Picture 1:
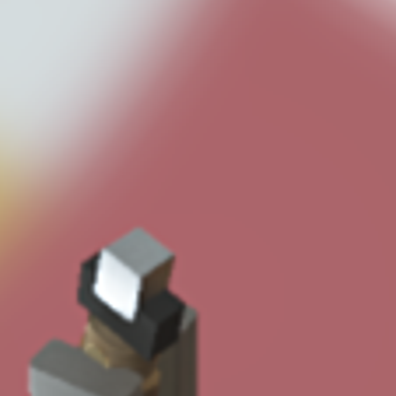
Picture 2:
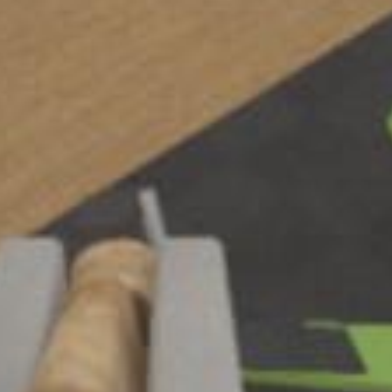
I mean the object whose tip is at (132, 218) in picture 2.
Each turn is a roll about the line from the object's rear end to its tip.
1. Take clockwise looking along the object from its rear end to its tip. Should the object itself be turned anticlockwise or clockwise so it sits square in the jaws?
clockwise

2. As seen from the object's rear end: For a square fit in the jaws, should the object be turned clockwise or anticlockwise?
clockwise

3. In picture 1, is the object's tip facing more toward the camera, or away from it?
toward

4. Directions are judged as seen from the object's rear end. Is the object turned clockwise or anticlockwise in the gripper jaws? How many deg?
anticlockwise, 12°
